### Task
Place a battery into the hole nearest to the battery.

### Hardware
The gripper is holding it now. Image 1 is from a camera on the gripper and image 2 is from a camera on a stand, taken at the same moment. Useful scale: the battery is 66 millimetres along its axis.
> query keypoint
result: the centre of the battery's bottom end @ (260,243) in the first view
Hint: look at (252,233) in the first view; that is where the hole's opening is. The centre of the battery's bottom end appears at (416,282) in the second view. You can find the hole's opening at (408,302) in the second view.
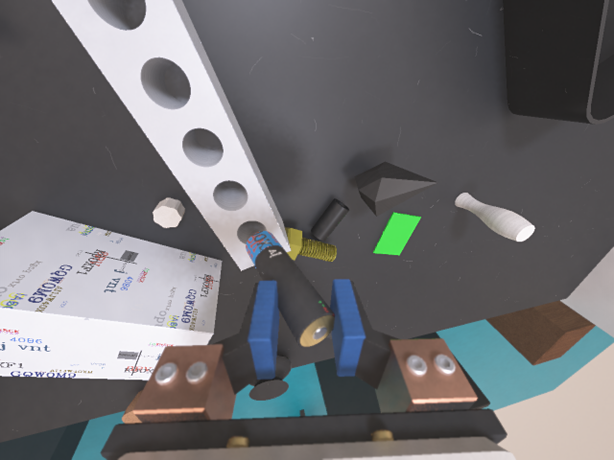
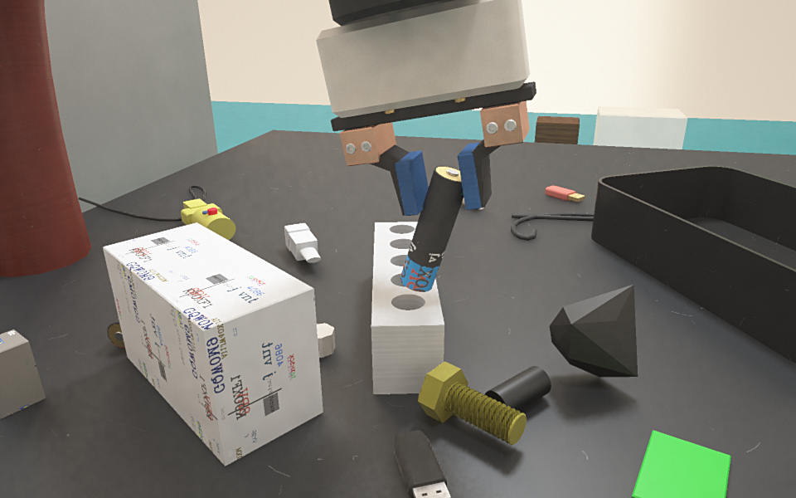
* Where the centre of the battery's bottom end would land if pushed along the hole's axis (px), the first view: (259,232)
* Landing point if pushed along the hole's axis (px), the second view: (415,303)
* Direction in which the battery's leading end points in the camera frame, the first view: [-0.50, -0.49, 0.72]
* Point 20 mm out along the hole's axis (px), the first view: (253,252)
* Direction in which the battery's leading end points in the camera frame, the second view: [-0.26, 0.85, 0.46]
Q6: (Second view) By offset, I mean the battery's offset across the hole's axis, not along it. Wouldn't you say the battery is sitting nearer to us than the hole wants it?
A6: Yes
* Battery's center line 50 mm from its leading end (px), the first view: (300,304)
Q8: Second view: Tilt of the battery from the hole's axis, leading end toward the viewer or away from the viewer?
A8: Away
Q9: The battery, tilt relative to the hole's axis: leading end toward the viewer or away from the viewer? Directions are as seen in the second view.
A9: Away
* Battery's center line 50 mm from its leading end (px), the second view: (443,201)
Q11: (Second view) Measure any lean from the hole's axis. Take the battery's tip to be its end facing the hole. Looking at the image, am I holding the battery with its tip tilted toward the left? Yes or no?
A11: Yes
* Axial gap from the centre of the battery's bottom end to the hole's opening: 12.4 mm
